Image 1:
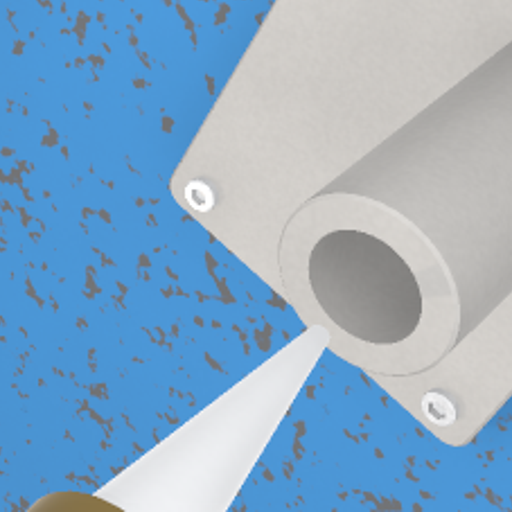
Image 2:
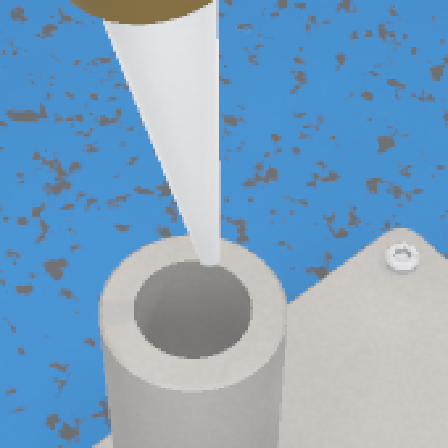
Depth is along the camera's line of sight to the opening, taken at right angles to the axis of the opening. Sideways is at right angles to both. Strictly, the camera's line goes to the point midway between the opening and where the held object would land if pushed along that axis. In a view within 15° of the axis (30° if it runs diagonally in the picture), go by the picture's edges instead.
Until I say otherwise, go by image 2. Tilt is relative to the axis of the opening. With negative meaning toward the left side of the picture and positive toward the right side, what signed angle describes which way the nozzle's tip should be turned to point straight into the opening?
-7°

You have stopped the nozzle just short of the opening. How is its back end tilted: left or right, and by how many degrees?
Left, 7°

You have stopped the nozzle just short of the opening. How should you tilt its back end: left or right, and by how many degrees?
Right, 7°

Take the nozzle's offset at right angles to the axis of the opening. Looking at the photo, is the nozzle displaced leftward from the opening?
No

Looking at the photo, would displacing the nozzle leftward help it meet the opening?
Yes

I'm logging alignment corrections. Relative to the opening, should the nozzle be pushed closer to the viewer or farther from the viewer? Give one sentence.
It should be pushed closer to the viewer.
